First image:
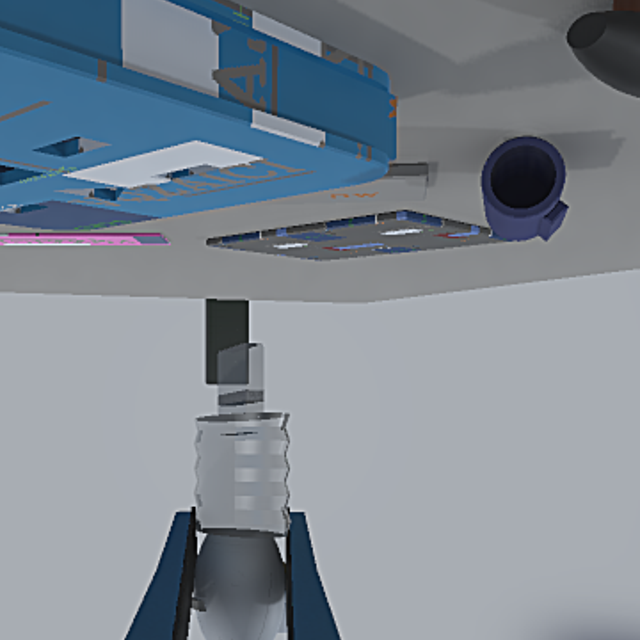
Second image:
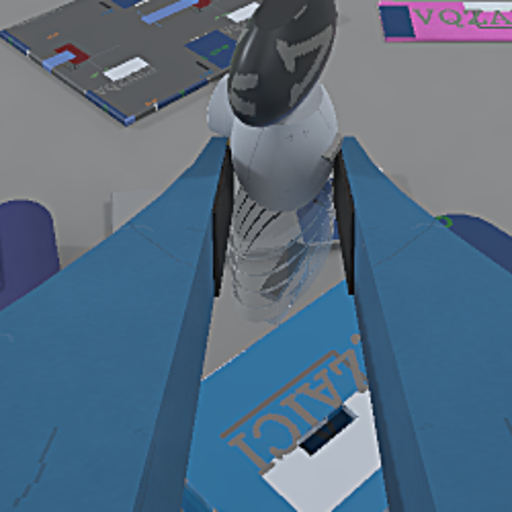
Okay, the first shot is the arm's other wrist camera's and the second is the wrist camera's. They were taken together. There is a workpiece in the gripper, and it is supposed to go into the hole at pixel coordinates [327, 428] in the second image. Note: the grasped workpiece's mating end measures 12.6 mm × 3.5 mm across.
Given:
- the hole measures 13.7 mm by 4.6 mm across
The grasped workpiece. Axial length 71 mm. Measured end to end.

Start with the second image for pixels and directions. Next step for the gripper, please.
Tilt the workpiece's back end 8.0° away from the camera, pivoting on its leading end. Twist it 20.4° clockwise, as seen from its back end. Shift the workpiece 9 mm right and 8 mm toward the camera. Then guide it straight in.
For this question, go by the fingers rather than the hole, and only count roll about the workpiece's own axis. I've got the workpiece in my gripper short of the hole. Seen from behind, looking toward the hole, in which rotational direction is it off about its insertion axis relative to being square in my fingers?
Clockwise
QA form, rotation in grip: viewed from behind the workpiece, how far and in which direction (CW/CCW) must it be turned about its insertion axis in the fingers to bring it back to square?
27.3° CCW
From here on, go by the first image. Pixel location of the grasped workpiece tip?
[240, 347]
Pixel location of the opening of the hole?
[187, 173]
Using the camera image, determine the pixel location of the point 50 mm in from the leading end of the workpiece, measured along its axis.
[239, 623]
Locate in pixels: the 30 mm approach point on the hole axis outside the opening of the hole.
[187, 349]
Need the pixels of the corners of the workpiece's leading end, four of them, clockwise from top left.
[218, 351], [246, 342], [262, 344], [234, 352]
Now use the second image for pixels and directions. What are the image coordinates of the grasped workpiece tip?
[284, 299]
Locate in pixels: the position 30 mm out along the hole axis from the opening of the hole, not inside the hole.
[332, 332]
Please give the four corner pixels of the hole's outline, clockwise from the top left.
[295, 441], [343, 402], [358, 415], [311, 455]
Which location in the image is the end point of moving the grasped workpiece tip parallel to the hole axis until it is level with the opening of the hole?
[284, 394]
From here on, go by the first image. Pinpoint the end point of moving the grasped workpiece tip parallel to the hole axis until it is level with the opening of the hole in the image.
[240, 184]
